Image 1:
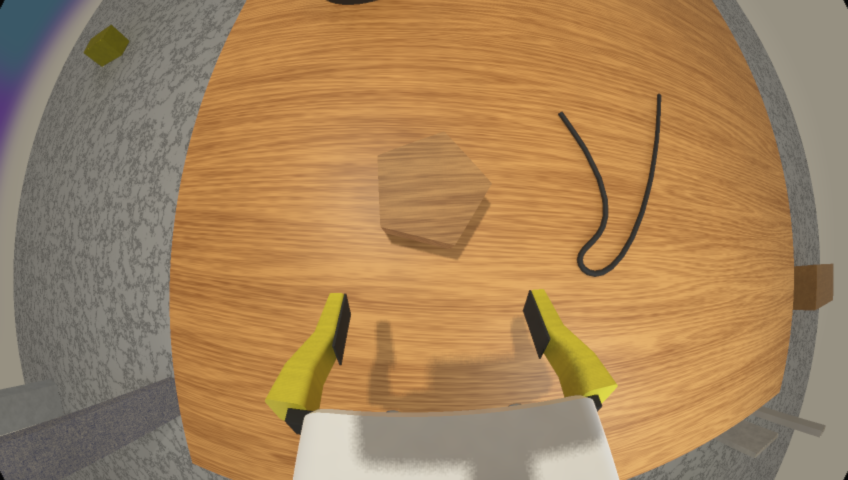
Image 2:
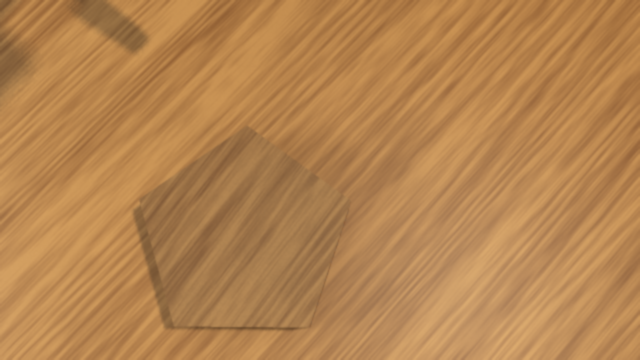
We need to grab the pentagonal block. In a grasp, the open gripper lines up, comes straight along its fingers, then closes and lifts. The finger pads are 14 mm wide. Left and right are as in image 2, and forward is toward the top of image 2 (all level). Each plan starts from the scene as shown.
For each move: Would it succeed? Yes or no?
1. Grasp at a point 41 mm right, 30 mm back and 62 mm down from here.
Yes
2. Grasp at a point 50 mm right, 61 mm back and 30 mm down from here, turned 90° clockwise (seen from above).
No
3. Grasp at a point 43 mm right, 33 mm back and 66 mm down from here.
Yes
